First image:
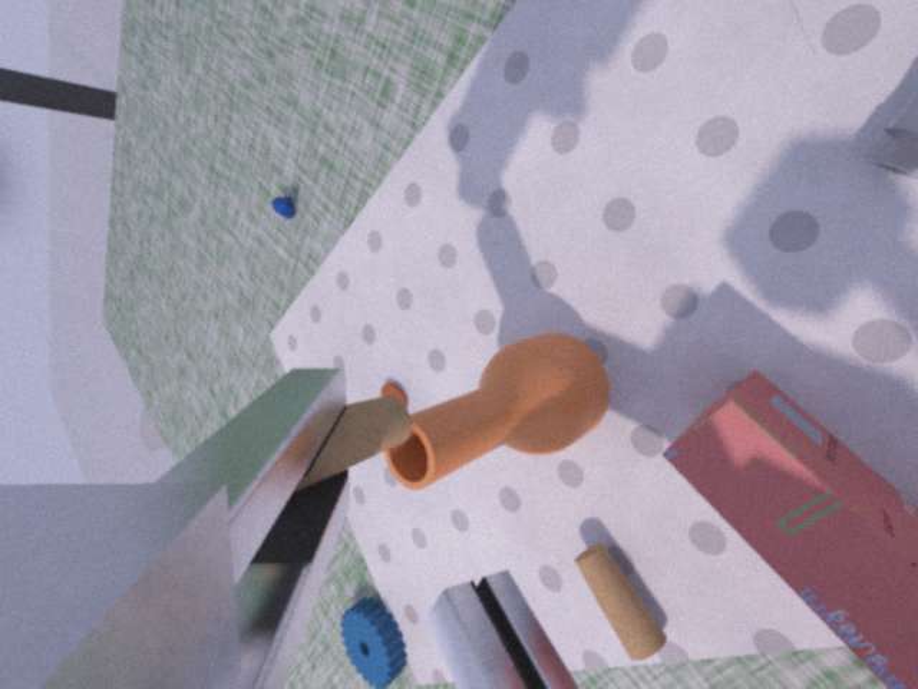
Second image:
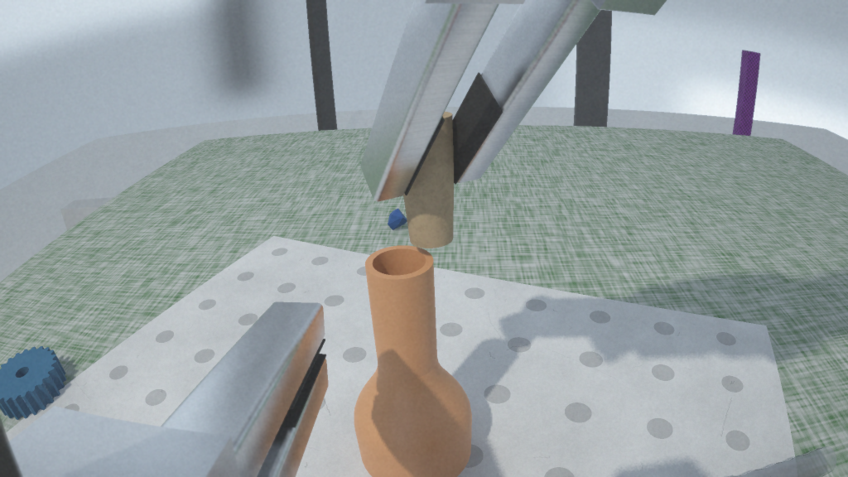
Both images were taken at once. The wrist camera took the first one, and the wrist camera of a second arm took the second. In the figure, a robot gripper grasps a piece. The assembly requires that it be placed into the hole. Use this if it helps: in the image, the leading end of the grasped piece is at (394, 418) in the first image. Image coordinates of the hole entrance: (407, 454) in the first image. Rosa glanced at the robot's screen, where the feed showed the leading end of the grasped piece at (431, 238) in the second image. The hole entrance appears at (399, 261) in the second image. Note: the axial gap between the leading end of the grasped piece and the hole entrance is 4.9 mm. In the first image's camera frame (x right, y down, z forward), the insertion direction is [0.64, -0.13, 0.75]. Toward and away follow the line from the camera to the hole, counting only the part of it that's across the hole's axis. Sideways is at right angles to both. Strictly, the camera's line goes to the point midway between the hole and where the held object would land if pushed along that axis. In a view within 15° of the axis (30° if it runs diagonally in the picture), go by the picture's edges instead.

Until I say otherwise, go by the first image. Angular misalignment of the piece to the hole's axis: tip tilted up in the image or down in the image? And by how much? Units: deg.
1 degree down
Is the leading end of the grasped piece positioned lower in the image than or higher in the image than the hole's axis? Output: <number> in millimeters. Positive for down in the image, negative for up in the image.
-12
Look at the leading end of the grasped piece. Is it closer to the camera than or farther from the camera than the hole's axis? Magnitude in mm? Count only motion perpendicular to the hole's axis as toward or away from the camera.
6 mm closer
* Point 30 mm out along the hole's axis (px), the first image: (332, 488)
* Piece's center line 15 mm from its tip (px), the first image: (356, 432)
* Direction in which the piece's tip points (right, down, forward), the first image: [0.68, -0.12, 0.72]
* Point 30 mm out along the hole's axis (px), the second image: (393, 182)
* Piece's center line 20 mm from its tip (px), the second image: (428, 187)
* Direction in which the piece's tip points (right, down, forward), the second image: [0.06, 0.91, 0.42]
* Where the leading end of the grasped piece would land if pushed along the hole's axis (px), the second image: (432, 250)
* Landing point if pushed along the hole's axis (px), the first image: (405, 414)
